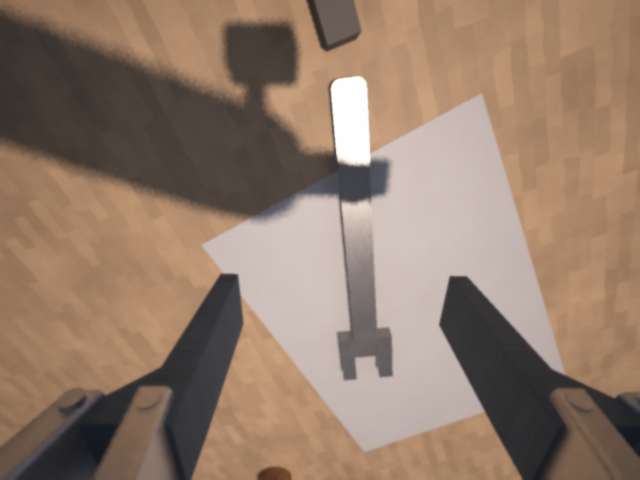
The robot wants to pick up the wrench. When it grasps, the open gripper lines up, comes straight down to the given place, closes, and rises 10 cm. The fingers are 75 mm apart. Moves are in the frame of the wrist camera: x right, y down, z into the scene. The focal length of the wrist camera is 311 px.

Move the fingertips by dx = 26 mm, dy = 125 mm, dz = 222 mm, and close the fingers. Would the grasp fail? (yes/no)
yes

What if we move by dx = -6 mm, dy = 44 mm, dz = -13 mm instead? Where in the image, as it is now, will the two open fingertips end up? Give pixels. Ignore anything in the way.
(213, 442) and (443, 443)

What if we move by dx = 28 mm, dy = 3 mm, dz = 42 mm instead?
(318, 289) and (467, 290)

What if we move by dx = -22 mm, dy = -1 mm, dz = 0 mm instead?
(180, 296) and (383, 298)

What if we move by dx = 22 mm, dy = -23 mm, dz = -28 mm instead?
(296, 237) and (561, 240)

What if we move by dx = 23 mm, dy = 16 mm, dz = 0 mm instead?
(303, 344) and (505, 346)

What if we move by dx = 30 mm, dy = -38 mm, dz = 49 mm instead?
(320, 209) and (462, 211)

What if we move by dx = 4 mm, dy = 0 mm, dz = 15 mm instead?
(259, 293) and (439, 294)

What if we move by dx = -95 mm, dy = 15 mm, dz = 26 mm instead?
(45, 322) and (212, 323)
